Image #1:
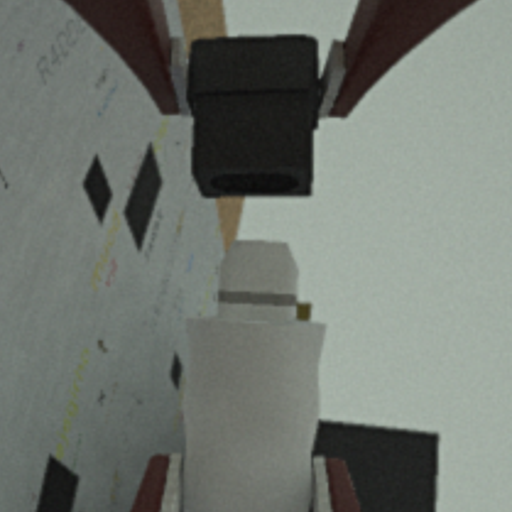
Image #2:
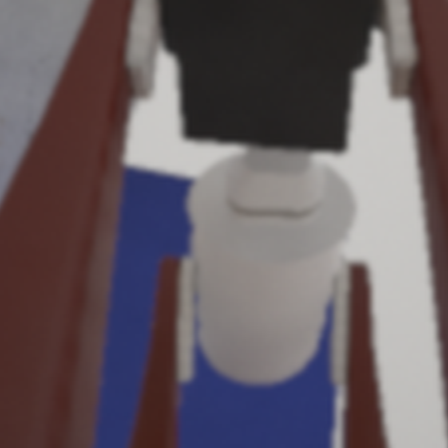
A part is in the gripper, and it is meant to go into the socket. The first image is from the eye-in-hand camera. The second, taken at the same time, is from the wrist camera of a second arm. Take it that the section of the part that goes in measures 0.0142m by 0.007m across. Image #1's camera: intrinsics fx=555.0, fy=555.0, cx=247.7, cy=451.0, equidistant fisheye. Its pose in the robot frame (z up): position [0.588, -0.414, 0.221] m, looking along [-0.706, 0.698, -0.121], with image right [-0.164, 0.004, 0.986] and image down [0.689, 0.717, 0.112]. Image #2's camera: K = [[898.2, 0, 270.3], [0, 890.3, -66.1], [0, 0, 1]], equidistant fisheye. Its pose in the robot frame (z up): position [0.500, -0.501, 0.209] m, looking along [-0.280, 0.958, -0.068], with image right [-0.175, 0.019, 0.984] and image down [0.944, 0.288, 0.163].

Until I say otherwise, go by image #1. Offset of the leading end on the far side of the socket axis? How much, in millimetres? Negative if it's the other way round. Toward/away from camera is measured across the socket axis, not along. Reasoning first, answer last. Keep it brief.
Image #1: leading end at (260, 241), socket at (254, 183)
Image #2: leading end at (277, 159), socket at (269, 110)
Let g be the gap along the axis, d the offset away from image #1's camera, and s the offset to the right in image #1
s ≈ 1.3 mm
In image #1 it looks 10.6 mm out along the axis: 0.92 g + 0.4 d = 10.6
In image #2 it looks 6.9 mm out along the axis: 0.71 g - 0.7 d + 0.01 s = 6.9
Solving: g = 11.0 mm, d = 1.3 mm
Answer: +1.3
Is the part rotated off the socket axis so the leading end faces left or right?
right
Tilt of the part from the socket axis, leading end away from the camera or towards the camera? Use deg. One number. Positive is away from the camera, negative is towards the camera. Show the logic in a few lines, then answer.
If it were straight, the part would be seen about 73° from end-on
It's seen about 85° from end-on
Its rear end leans 85 - 73 = 12° away from the camera, so its leading end points towards the camera
Answer: -12
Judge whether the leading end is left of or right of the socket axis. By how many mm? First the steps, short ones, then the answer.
Leading end at (260, 241), socket at (254, 183)
Gap along the axis ≈ 11.0 mm
Pushed straight in, it lands at (261, 185)
Its miss has a component of 7.0 px right
Scale that way ≈ 5.51 px/mm
Offset = 7.0 / 5.51 = 1.3 mm
Answer: right, 1.3 mm
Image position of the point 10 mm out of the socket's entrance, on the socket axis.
(253, 233)
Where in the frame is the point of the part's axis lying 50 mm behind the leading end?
(246, 503)
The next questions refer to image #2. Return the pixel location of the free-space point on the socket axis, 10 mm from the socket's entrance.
(268, 161)
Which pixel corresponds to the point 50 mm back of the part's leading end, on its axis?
(263, 287)
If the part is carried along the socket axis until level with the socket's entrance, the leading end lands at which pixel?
(279, 103)
